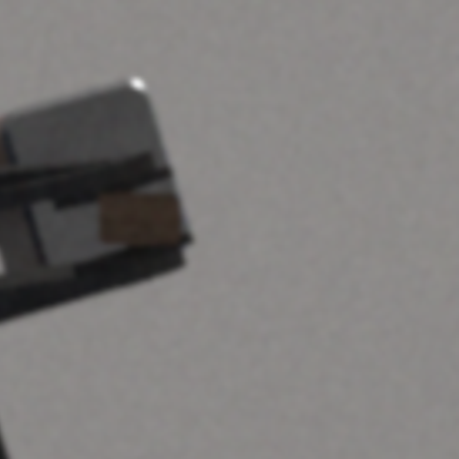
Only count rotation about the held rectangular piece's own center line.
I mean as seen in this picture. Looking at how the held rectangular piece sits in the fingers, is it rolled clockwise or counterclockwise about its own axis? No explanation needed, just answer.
clockwise

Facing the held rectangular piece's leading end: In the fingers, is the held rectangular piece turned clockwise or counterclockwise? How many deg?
clockwise, 17°

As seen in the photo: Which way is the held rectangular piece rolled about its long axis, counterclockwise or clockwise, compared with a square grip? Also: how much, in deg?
clockwise, 17°
